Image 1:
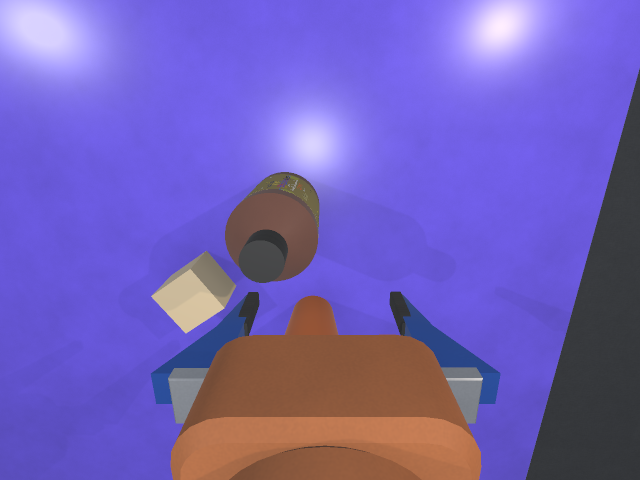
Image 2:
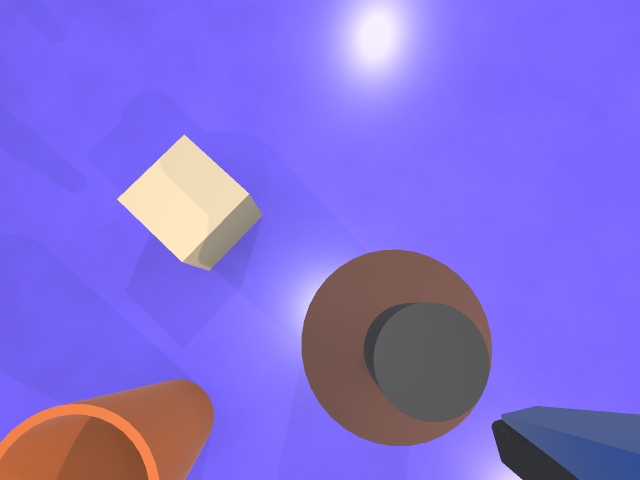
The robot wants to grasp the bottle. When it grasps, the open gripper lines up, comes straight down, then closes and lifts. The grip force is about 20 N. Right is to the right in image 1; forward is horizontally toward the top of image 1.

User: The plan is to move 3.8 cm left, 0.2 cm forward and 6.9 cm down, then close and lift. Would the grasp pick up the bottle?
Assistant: Yes.

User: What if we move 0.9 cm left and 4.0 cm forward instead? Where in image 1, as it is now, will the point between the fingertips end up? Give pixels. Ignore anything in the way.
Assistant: (304, 218)

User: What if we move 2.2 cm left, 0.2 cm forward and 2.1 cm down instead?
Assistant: (283, 277)

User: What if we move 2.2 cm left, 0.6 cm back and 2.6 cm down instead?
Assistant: (285, 286)

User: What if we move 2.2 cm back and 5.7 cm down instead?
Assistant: (323, 287)
